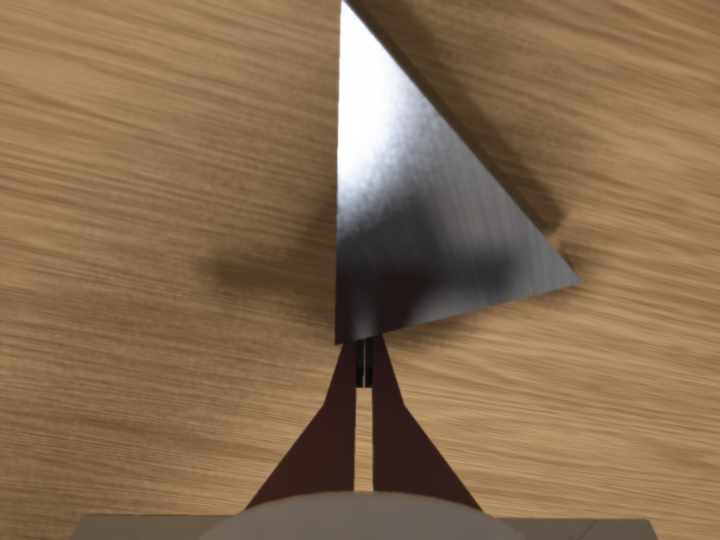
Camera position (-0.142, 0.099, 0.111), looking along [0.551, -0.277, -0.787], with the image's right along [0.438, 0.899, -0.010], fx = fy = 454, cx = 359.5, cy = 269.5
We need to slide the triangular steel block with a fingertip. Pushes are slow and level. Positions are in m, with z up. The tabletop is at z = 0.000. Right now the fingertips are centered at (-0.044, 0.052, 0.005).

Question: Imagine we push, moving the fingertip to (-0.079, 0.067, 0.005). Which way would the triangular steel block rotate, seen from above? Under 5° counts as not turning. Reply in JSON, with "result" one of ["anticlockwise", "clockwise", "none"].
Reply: {"result": "clockwise"}

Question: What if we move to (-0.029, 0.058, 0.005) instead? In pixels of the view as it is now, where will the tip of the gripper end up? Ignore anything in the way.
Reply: (400, 354)
